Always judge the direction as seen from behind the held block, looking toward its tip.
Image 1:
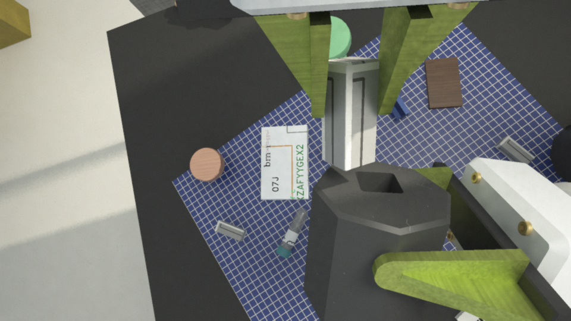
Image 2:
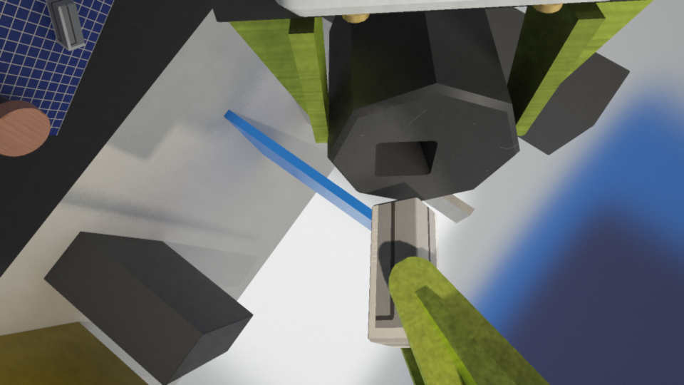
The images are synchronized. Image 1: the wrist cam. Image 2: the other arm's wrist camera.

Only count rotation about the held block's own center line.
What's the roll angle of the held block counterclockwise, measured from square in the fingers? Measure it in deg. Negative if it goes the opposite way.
+32
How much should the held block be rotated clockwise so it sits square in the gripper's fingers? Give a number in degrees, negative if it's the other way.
+32
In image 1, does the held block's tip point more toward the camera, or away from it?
Away
